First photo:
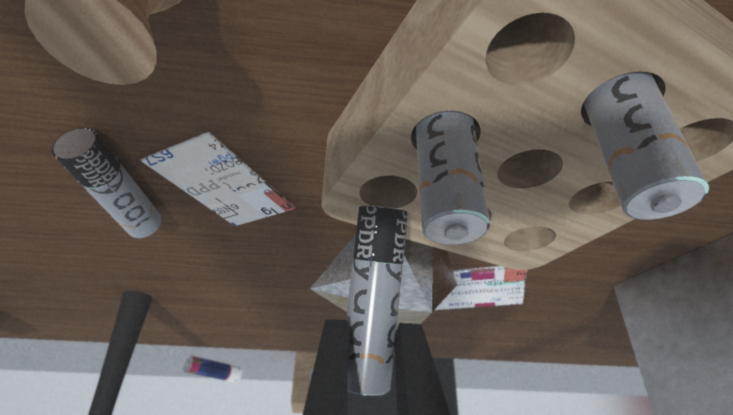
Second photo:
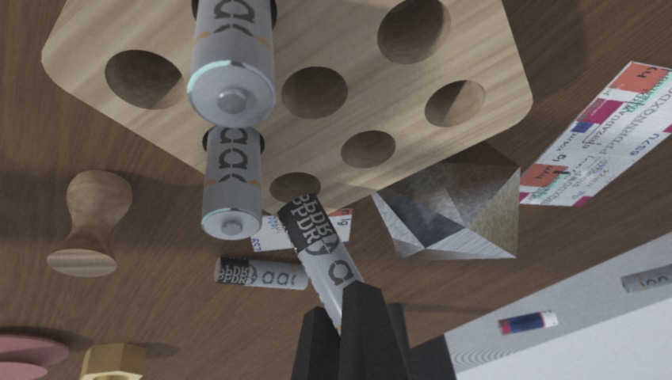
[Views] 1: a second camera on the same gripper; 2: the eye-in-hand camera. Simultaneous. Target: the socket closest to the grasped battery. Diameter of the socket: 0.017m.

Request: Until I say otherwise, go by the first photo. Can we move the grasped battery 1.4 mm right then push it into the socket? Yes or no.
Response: No. Tilt the grasped battery's rear end 7° right and 28° closer to the camera, pivoting on its tip. Then make that move, and guide it straight in.
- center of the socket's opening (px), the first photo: [388, 193]
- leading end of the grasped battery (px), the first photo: [383, 208]
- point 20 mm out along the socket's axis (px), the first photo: [389, 254]
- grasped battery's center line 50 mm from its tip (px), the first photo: [364, 387]
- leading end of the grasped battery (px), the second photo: [295, 204]
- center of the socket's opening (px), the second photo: [295, 188]
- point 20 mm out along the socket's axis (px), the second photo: [300, 241]
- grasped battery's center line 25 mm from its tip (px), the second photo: [333, 272]
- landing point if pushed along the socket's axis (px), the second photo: [294, 191]
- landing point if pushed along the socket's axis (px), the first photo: [383, 193]
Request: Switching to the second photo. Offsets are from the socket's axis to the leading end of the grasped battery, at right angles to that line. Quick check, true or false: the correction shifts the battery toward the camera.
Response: True
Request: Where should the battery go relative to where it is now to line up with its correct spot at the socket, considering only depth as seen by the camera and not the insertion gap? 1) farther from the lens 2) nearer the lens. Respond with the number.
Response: 2
